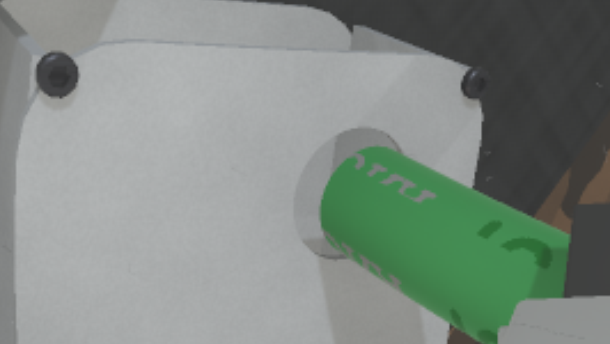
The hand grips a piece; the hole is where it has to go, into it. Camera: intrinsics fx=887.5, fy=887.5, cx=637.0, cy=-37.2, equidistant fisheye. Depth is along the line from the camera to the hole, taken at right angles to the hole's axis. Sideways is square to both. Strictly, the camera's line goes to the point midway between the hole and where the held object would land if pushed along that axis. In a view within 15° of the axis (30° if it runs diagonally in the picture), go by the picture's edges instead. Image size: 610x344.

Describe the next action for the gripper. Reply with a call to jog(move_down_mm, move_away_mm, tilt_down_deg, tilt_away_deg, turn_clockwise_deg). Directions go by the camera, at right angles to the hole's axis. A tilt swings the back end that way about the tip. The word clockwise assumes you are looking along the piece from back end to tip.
jog(0.4, -1.1, 0, 0, 0)
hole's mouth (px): [352, 194]
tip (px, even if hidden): [362, 197]
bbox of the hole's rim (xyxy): [293, 127, 407, 259]
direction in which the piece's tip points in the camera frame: [-0.80, -0.17, 0.58]
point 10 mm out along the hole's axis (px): [384, 213]
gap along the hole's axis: 1 mm
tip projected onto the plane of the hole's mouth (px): [357, 195]
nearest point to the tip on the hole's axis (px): [357, 197]
